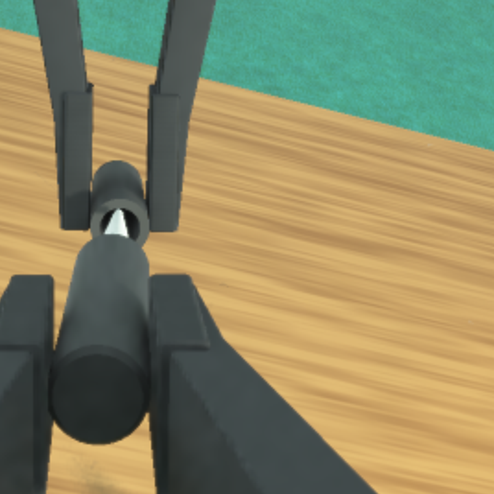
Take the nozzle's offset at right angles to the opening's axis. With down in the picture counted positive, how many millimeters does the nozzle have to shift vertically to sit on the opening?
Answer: 4.2 mm
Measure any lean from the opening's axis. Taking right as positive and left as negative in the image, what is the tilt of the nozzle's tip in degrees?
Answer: 2°
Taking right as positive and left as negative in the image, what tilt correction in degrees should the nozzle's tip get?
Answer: -2°
